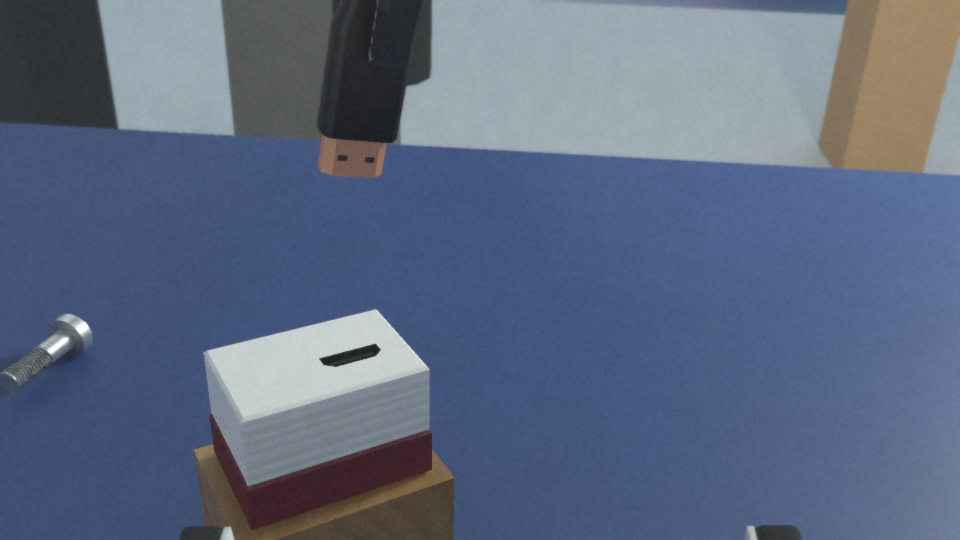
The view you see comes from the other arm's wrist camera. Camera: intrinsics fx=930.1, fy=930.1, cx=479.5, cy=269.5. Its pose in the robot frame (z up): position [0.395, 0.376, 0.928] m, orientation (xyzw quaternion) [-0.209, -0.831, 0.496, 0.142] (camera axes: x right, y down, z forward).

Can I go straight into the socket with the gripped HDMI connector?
No. Swing the gripped HDMI connector's upper end 10.6° left and 2.1° towards the camera, pivoting on its tip. Roll it 7.3° counterclockwise, as seen from its upper end. Shift the gripped HDMI connector 1.4 mm left and 5.9 mm towards the camera. Then push it straight in.
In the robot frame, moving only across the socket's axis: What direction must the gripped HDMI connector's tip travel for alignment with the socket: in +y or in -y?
+y
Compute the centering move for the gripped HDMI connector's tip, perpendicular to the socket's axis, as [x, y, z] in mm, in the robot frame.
[3.5, 5.0, 0.0]
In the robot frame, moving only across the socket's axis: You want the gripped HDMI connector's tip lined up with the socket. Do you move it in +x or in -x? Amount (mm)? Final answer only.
+x, 3.5 mm
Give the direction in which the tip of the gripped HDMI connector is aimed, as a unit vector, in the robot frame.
[0.18, -0.03, -0.98]
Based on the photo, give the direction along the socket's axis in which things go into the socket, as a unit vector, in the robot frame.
[0.00, 0.00, -1.00]
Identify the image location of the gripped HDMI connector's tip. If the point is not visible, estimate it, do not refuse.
(350, 173)
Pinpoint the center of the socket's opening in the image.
(351, 356)
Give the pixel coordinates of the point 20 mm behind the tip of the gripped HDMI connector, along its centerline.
(364, 86)
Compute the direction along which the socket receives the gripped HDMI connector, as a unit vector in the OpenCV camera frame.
[-0.03, 0.88, 0.47]
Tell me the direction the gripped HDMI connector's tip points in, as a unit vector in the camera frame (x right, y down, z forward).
[-0.20, 0.89, 0.40]
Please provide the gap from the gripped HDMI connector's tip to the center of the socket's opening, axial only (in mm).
44.4 mm
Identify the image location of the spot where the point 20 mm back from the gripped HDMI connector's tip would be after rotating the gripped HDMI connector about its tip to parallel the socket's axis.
(347, 85)
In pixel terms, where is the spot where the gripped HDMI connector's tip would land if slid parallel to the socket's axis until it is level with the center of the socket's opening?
(357, 342)
